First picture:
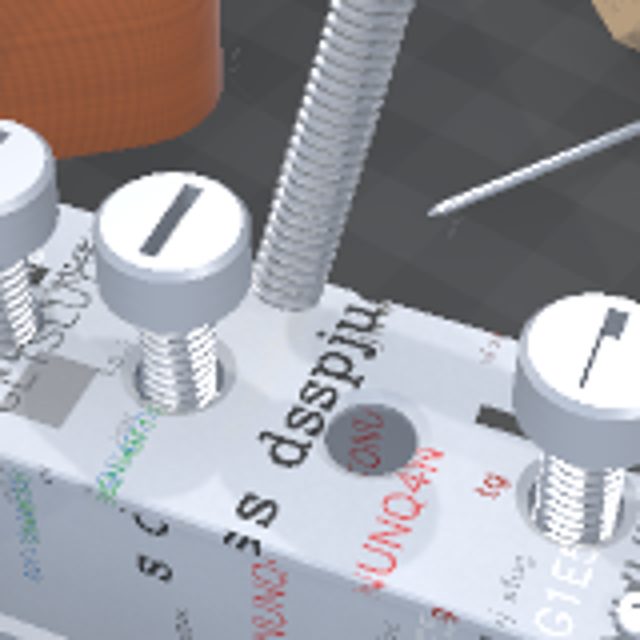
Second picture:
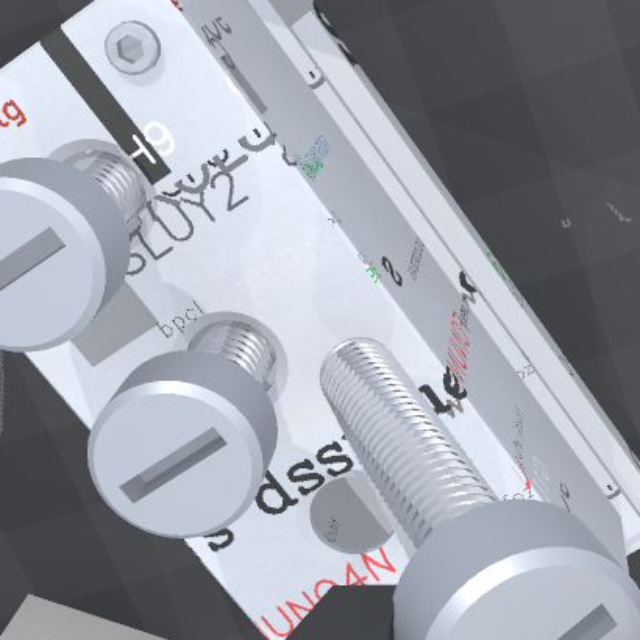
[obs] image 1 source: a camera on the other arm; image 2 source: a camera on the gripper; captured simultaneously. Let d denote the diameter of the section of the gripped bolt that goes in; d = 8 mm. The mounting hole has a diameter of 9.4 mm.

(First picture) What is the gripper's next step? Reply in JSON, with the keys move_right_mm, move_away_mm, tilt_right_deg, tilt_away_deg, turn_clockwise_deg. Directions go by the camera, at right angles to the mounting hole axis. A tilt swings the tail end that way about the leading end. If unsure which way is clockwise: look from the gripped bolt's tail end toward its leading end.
{"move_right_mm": 9.4, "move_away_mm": -16.0, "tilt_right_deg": -14, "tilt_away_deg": -14, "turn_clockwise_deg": 0}
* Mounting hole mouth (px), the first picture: [371, 433]
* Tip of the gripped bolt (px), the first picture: [284, 291]
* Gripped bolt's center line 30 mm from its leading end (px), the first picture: [360, 41]
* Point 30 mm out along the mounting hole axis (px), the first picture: [384, 215]
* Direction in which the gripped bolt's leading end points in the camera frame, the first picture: [-0.26, 0.86, 0.45]
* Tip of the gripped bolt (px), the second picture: [357, 373]
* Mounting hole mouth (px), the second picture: [352, 520]
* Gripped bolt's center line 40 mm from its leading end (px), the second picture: [474, 560]
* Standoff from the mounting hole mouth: 3.4 mm
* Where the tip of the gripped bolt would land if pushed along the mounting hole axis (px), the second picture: [361, 360]
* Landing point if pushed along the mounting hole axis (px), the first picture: [284, 314]
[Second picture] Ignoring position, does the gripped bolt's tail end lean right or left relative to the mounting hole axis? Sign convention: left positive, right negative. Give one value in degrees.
-17
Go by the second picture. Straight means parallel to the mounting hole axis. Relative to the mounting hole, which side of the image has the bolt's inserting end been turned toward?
Left
